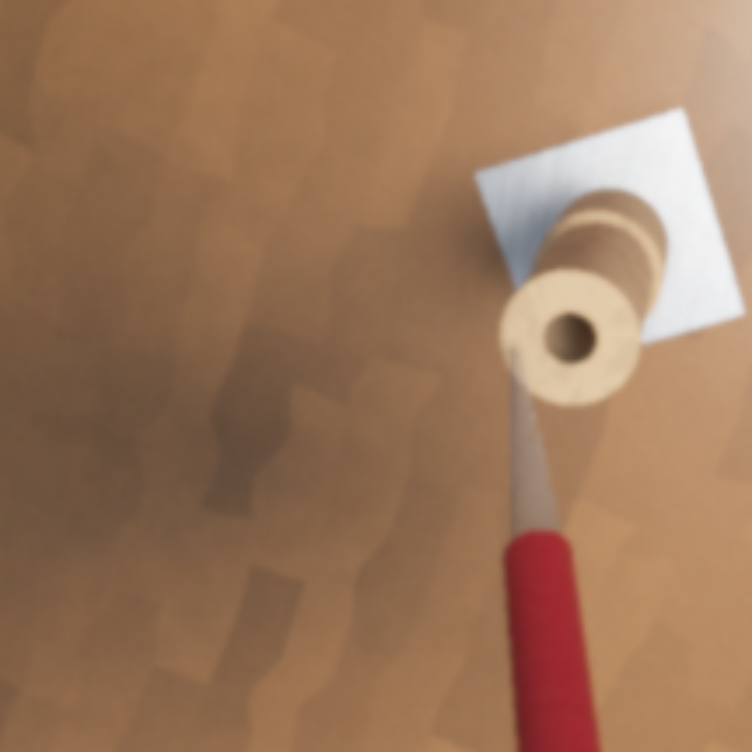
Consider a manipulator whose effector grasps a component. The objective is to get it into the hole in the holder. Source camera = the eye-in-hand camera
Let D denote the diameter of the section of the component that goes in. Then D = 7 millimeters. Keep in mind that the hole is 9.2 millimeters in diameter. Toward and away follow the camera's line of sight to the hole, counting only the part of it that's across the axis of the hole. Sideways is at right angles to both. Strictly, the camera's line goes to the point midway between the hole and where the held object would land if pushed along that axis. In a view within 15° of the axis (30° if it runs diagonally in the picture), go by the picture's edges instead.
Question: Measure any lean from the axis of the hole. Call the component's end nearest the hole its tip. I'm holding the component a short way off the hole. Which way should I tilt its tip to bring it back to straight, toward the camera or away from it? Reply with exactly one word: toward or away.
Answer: away

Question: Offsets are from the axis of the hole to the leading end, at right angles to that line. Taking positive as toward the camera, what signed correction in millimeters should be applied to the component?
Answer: +5 mm
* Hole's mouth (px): (570, 338)
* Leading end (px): (515, 351)
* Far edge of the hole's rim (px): (558, 362)
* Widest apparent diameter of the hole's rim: 56 px
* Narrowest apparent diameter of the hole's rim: 53 px
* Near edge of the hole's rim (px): (582, 314)
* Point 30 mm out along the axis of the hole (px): (546, 392)
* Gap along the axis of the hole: 5 mm
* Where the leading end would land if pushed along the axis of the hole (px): (520, 343)
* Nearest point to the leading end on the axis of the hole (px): (567, 346)
